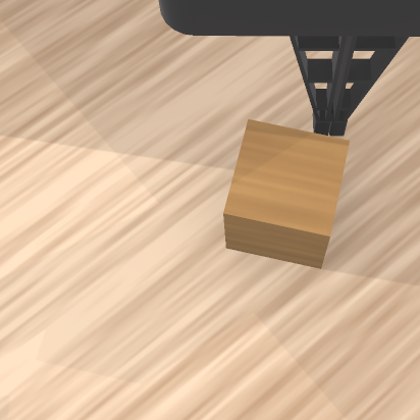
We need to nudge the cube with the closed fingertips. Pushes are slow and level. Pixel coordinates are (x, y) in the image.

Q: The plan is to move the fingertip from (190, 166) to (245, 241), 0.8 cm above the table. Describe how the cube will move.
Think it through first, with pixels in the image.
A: In the image, it goes mostly down.
The center of mass is at (285, 196). Projected to the push's height, it's at (284, 207).
The push's line passes left of the center of mass.
Pushing down, left of the center of mass, turns it counterclockwise.
Answer: It slides, and turns counterclockwise by about 35° (seen from above).
